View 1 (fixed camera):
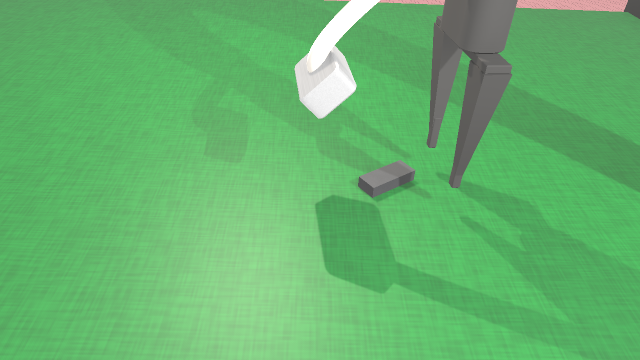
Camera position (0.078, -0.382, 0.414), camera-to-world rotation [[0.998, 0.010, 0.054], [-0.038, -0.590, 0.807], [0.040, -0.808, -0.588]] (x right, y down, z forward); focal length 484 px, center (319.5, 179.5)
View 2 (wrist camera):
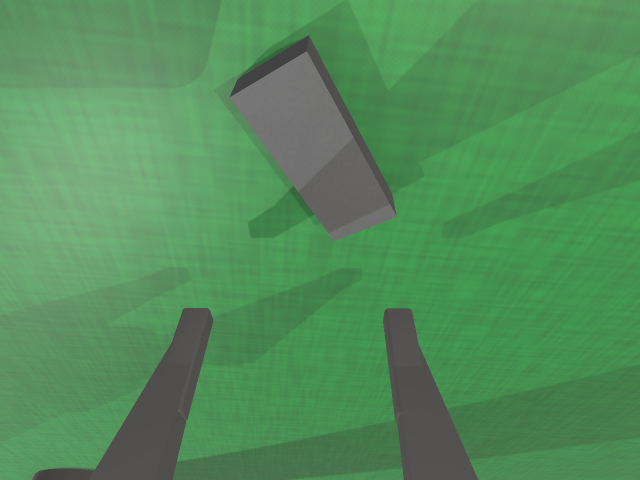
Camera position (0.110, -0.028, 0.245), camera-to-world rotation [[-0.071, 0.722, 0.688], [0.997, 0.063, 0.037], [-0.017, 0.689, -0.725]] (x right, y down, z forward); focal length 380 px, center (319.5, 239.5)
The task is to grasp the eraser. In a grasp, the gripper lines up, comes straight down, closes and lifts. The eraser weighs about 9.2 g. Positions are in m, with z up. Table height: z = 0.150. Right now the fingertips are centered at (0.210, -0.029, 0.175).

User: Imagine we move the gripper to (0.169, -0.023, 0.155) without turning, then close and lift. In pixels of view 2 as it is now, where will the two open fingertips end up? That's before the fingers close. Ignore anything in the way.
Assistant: (230, 169) and (424, 168)

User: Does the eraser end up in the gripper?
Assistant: Yes.
